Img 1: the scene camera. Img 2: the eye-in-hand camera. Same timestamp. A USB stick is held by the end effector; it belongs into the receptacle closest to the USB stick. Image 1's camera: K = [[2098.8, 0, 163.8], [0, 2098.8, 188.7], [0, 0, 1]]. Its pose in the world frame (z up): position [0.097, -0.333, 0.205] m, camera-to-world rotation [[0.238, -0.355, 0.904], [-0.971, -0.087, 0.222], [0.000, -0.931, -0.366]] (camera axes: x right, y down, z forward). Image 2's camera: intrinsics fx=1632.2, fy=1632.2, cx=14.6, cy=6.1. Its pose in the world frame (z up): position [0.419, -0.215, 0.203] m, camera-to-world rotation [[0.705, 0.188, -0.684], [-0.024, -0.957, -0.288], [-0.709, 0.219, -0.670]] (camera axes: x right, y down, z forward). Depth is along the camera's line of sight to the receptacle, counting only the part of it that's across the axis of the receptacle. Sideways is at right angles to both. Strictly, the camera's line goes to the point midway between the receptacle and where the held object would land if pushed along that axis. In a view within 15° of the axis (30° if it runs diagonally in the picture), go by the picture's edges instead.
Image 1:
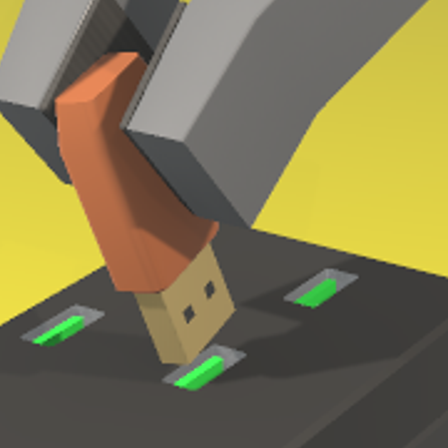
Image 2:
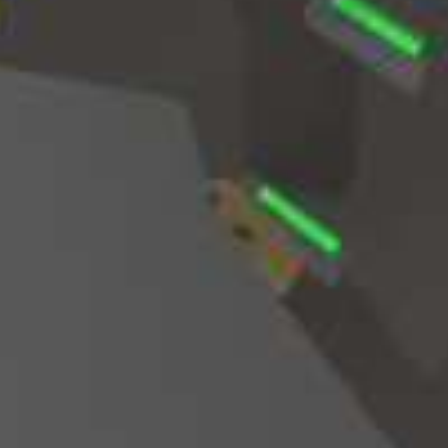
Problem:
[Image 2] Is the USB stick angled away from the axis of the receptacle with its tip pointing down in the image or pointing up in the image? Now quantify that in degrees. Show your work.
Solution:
Tip at [260, 236]
10 mm back along its center line: [181, 233]
If it were straight, that would be at [192, 271]
The difference has a component of 38.2 px up in the image
At about 11.31 px/mm, that's 38.2 / 11.31 = 3.4 mm
Its rear end leans asin(3.4 / 10) = 20° that way, so its tip points down in the image
So: Down, 20°

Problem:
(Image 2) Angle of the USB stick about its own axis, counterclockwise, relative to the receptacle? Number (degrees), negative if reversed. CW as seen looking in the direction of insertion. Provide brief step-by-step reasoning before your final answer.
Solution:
Across its tip, its midline runs from [249, 255] to [270, 217]
Matched to the receptacle, that would run from [249, 255] to [270, 217]
So it's rolled about 0°
So: 0

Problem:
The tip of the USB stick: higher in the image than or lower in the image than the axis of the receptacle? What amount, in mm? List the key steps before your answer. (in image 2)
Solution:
Tip at [260, 236], receptacle at [289, 229]
Gap along the axis ≈ 4.3 mm
Pushed straight in, it lands at [287, 222]
Its miss has a component of 7.5 px up in the image
Scale that way ≈ 10.68 px/mm
Offset = 7.5 / 10.68 = 0.7 mm
So: Higher, 0.7 mm
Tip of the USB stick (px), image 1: [199, 337]
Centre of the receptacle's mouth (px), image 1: [204, 367]
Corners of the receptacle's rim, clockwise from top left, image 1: [160, 380], [214, 344], [248, 353], [195, 391]
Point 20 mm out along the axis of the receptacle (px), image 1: [205, 223]
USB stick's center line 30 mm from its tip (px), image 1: [121, 138]
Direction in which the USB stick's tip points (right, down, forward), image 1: [0.33, 0.84, 0.44]
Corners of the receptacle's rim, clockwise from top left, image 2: [247, 170], [350, 247], [332, 290], [231, 212]
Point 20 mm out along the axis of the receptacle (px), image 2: [152, 300]
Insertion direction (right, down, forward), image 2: [0.71, -0.22, 0.67]
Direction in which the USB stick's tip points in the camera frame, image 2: [0.80, 0.11, 0.59]
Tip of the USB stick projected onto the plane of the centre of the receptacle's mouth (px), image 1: [199, 367]

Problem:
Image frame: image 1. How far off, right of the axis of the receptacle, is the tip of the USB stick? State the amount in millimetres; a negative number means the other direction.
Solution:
-0.7

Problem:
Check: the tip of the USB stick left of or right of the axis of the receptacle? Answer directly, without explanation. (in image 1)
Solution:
Left
